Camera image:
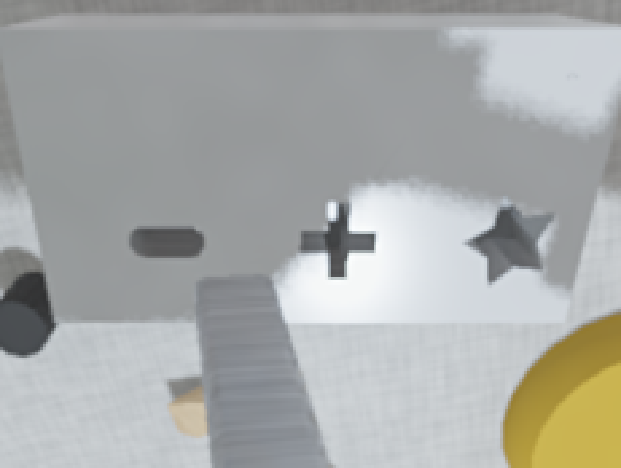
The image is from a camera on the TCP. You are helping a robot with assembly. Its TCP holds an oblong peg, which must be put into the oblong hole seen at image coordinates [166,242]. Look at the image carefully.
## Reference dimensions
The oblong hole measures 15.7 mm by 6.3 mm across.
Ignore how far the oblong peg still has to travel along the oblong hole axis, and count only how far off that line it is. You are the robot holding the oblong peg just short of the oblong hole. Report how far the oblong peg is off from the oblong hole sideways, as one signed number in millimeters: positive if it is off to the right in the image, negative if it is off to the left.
+14.7 mm

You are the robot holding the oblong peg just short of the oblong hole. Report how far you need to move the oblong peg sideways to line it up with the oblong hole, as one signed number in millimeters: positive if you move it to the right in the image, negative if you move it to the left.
-14.7 mm

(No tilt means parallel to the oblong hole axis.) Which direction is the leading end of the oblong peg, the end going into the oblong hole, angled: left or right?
left

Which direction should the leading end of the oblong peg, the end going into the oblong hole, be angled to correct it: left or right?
right
